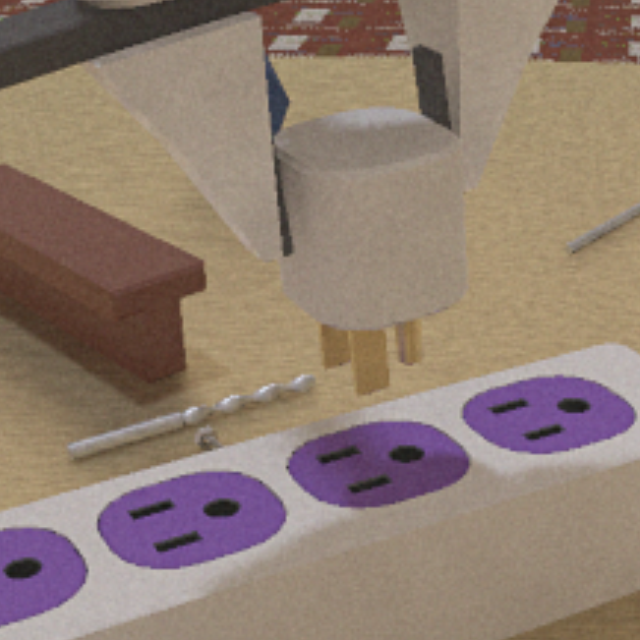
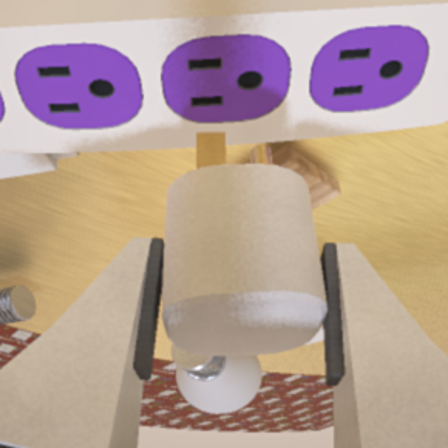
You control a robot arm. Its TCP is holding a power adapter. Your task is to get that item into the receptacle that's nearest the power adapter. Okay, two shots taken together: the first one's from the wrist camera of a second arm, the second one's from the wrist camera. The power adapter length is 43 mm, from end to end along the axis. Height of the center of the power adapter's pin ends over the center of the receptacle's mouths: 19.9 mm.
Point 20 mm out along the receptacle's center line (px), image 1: [374, 363]

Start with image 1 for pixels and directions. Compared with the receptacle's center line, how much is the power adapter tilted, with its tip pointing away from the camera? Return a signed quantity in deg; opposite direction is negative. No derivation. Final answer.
1
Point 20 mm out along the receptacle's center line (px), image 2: [234, 143]
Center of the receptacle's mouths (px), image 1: [378, 461]
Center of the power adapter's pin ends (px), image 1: [381, 369]

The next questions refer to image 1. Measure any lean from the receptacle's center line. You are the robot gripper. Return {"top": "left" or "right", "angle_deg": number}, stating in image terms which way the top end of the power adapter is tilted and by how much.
{"top": "left", "angle_deg": 3}

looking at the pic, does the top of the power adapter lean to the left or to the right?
left

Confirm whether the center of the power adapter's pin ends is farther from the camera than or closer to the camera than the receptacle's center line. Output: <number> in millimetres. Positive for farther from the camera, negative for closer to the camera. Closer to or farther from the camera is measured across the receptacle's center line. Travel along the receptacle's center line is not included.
-2.5

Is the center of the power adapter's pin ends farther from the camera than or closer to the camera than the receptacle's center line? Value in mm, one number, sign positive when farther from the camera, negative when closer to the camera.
-2.5
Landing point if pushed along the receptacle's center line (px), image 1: [385, 468]
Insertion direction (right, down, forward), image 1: [-0.05, 0.85, 0.52]

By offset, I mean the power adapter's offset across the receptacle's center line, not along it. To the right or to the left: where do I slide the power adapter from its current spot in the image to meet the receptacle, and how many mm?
To the left, 1.2 mm
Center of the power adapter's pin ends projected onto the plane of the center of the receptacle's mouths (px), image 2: [226, 90]
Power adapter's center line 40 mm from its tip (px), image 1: [364, 155]
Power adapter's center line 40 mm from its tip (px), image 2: [243, 316]
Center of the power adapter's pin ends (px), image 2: [234, 150]
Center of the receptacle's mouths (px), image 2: [226, 82]
